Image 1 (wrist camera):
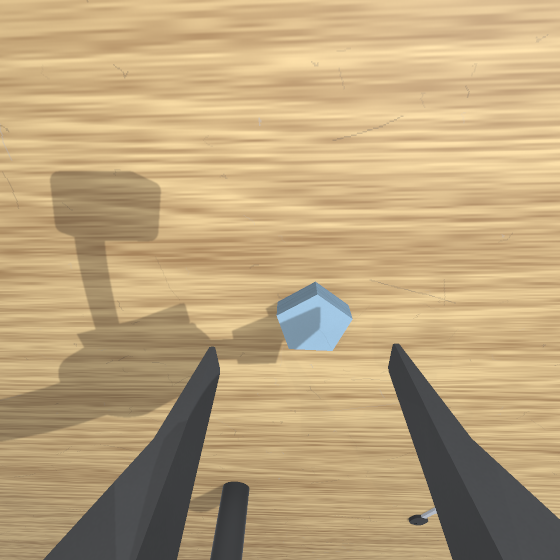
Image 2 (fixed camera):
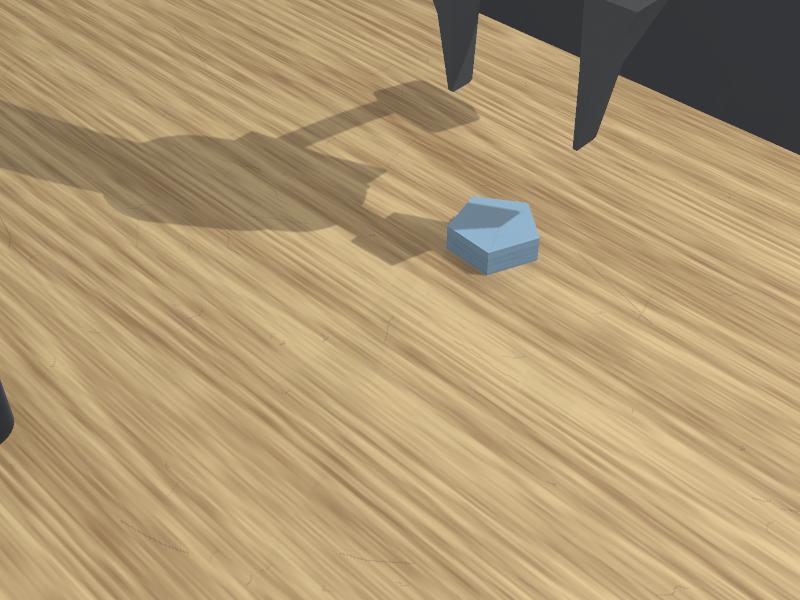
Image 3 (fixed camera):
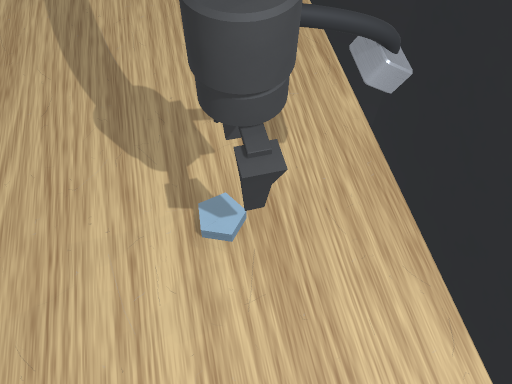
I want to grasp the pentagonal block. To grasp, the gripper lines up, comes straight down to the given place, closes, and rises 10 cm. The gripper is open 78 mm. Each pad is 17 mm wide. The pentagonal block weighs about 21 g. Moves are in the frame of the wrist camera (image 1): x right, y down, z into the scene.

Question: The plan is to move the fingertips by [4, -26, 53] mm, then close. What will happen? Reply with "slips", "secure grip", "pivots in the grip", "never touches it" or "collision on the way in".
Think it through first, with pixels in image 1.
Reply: Open fingertips: [241, 295] and [364, 292]
Their height above the table: 7 mm
Way in: clear.
The fingers overlap it by 8 mm from their tips.
They meet a corner or a slope.
That's too steep for friction to hold.
Answer: slips

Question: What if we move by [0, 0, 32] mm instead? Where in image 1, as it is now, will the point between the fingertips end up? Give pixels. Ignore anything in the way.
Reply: [298, 341]

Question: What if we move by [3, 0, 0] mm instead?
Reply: [309, 357]

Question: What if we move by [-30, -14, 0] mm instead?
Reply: [237, 326]

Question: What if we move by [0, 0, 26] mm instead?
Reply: [298, 343]

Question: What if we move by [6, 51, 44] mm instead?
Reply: [307, 422]

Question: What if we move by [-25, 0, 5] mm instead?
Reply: [248, 353]

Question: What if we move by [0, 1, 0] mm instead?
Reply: [302, 360]

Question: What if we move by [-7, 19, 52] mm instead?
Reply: [285, 365]
